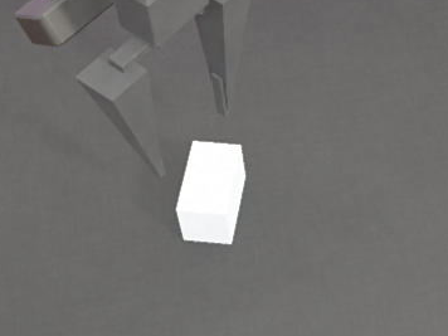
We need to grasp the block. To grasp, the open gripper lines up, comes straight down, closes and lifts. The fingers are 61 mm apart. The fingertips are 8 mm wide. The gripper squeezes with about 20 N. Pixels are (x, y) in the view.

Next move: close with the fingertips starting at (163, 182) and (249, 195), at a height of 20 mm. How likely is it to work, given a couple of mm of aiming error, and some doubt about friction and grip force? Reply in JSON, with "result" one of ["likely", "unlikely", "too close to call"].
{"result": "likely"}
